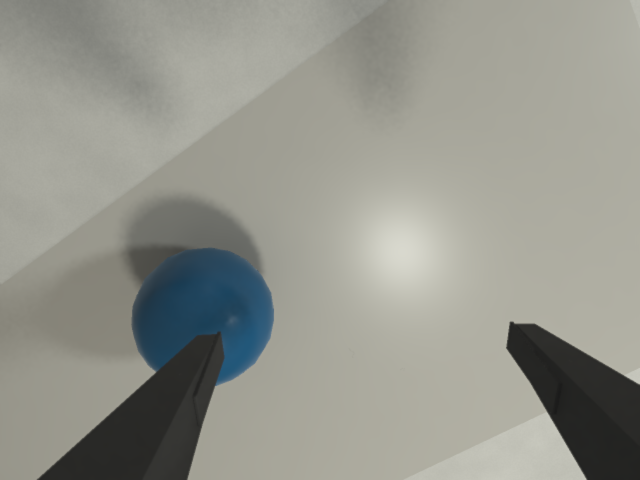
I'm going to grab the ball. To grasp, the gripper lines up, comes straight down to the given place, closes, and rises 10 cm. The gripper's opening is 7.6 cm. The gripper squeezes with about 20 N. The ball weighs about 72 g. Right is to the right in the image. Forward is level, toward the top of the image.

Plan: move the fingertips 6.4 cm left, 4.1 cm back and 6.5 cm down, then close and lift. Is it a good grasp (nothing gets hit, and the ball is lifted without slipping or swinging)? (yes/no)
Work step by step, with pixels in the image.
Open fingertips: (116, 337) and (287, 331)
Their height above the table: 3.7 cm
Way in: clear.
The fingers overlap it by 2.4 cm from their tips.
Width at the pads: 5.8 cm
Once gripped, the pads press on it about 10° from head-on.
Weight: about 72 g
Center of mass: (205, 315), 0.6 cm horizontally from the middle of where it's gripped
The pads can hold that.
Answer: yes
